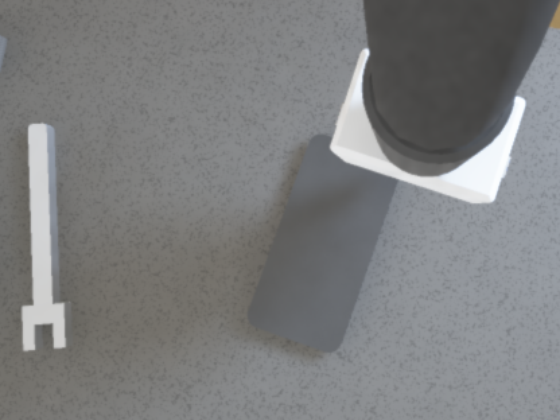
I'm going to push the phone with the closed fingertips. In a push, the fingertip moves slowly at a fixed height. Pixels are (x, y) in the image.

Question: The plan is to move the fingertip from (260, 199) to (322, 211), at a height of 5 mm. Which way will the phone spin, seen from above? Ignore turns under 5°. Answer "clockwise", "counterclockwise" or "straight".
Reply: clockwise
